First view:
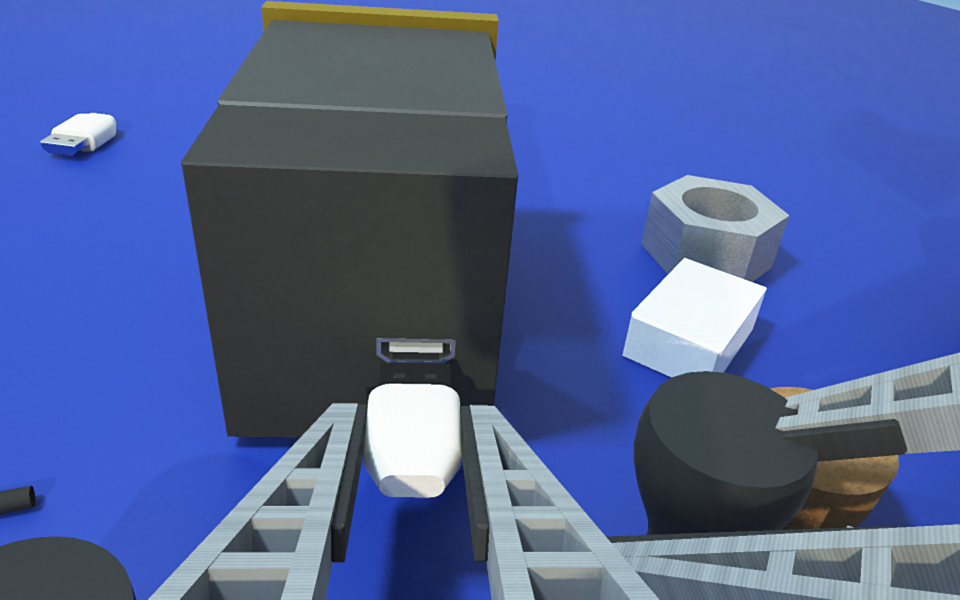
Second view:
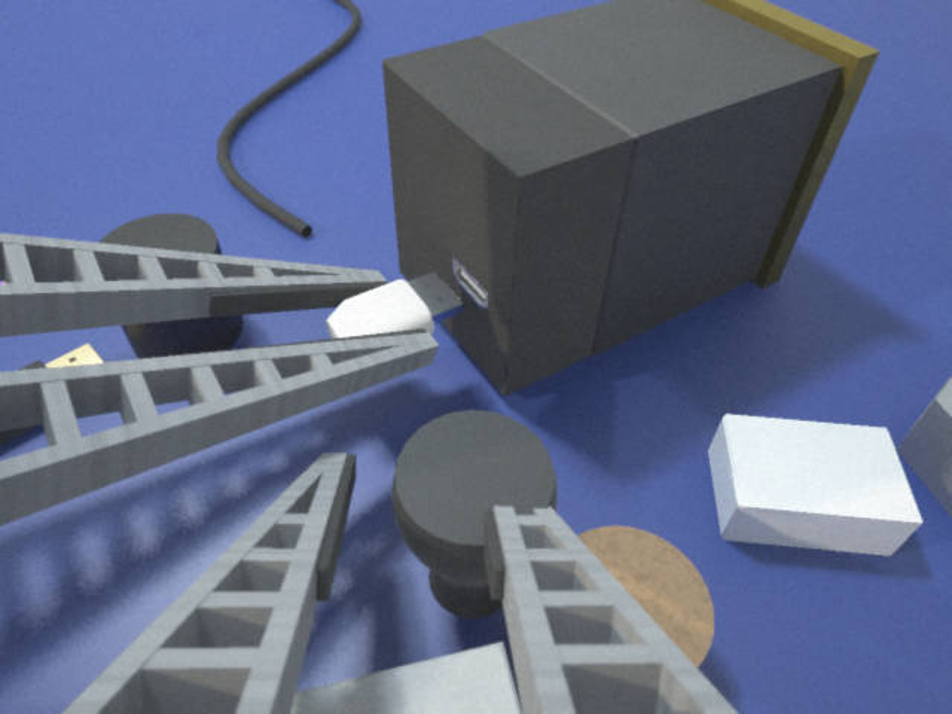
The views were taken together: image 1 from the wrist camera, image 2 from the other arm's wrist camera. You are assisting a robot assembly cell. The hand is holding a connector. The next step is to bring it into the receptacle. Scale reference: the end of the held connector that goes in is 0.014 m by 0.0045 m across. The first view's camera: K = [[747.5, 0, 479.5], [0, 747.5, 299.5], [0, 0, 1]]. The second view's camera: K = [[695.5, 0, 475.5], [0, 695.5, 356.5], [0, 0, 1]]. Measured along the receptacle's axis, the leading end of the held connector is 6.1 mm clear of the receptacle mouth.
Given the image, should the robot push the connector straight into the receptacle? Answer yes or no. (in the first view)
Yes. It's lined up and straight, so guide it straight in.
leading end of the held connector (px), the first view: [415, 370]
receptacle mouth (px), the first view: [415, 352]
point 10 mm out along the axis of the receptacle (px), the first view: [415, 383]
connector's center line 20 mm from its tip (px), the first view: [413, 441]
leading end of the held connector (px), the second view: [449, 293]
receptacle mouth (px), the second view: [470, 285]
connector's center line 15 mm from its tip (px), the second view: [395, 315]
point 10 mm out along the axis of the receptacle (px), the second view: [435, 299]
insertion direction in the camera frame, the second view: [0.85, -0.38, 0.37]
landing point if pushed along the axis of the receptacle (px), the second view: [470, 285]
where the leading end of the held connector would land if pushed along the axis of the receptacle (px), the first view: [415, 352]
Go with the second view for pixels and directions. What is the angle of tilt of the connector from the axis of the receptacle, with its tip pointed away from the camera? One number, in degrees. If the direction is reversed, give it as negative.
-0.1
